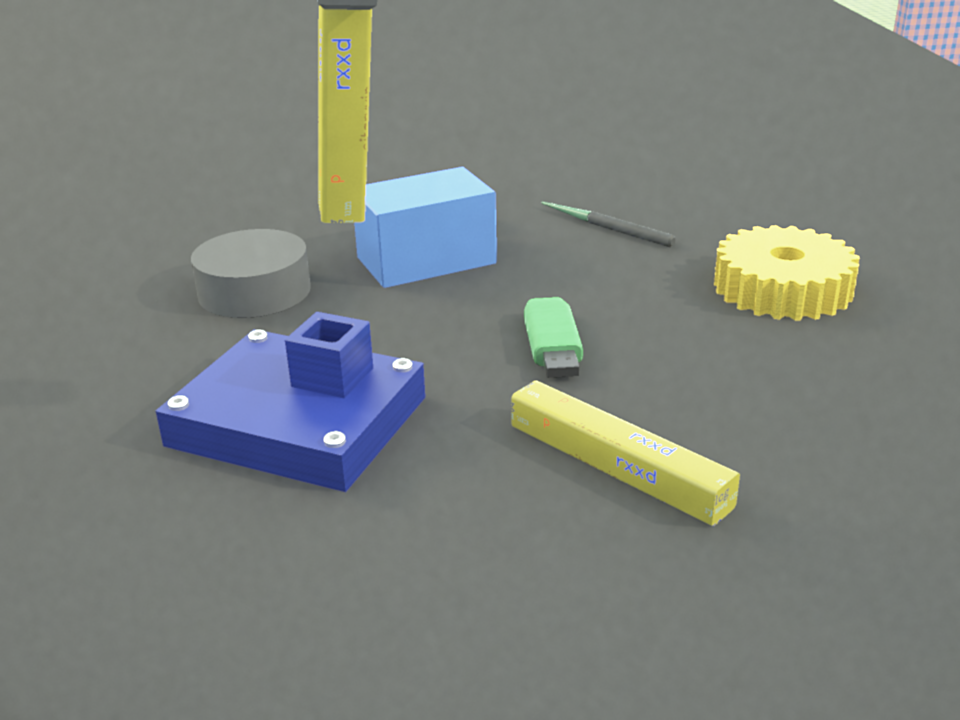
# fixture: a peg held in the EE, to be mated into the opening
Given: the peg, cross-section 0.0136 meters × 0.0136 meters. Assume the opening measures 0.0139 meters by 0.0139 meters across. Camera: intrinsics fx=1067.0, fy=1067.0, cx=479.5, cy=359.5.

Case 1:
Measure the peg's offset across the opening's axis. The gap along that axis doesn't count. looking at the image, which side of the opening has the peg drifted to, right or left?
right
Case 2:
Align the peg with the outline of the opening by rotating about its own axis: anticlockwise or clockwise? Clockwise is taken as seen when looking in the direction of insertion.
clockwise
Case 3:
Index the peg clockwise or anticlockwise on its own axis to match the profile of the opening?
clockwise
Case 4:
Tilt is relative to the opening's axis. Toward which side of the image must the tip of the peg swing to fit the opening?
Right
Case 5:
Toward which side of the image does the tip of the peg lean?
Left
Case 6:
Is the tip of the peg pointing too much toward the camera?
No
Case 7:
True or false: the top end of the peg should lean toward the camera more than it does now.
False
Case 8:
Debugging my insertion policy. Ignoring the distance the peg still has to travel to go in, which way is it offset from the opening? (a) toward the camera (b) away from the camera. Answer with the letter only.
a
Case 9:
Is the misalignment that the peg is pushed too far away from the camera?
No
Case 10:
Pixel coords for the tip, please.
(341, 211)
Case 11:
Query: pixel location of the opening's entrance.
(327, 329)
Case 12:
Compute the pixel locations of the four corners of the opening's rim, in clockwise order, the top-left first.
(299, 335), (319, 317), (355, 324), (335, 342)
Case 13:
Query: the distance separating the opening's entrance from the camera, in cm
36.7 cm
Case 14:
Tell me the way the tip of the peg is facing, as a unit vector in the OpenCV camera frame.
[-0.10, 0.77, 0.63]
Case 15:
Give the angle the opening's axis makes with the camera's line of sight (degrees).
61°
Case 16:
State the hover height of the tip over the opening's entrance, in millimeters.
45 mm
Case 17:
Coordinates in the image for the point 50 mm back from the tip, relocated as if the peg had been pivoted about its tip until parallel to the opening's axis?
(326, 51)
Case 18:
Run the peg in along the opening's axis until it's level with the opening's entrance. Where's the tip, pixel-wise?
(353, 335)
